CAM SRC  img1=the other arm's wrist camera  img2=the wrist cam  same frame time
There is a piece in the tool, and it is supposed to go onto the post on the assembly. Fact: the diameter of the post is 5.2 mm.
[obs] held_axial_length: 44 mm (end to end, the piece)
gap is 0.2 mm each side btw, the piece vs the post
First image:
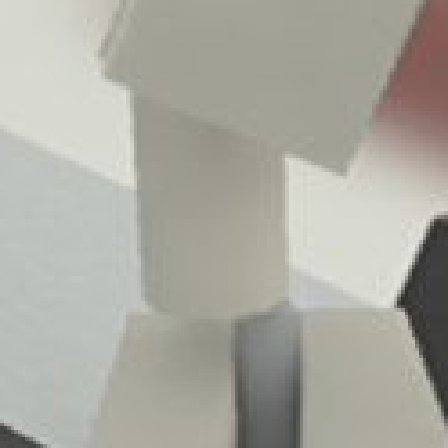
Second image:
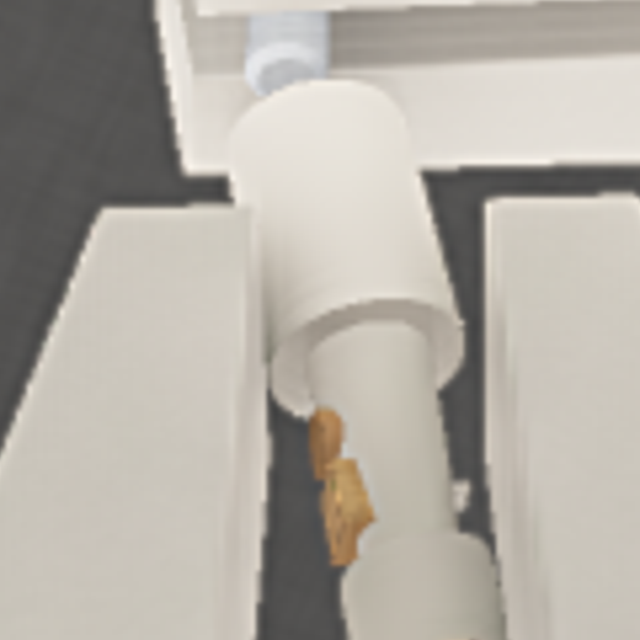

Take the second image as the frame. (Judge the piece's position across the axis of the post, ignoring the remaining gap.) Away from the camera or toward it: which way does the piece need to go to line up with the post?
toward

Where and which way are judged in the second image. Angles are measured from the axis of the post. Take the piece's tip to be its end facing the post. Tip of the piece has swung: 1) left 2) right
1

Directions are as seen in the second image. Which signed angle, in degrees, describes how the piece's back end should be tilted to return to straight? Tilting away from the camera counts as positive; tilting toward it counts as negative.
-2°

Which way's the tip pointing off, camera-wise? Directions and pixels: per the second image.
Toward the camera.

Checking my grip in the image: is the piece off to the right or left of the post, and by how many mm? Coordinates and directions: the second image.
Right, 1.9 mm

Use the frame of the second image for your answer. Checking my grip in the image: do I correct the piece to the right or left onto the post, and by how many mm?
Left, 1.9 mm
